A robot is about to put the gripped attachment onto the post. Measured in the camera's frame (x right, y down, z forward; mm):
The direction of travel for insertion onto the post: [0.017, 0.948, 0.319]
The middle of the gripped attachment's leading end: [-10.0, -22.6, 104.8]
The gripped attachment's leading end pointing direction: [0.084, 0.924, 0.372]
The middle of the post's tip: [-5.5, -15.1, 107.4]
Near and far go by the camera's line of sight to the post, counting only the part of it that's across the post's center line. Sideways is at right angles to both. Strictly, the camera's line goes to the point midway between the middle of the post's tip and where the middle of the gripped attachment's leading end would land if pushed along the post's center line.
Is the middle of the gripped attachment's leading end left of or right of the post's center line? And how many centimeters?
0.43 cm left
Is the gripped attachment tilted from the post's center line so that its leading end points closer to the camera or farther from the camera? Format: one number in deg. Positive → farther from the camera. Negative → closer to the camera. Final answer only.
+3
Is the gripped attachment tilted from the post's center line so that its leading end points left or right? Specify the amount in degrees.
4° right
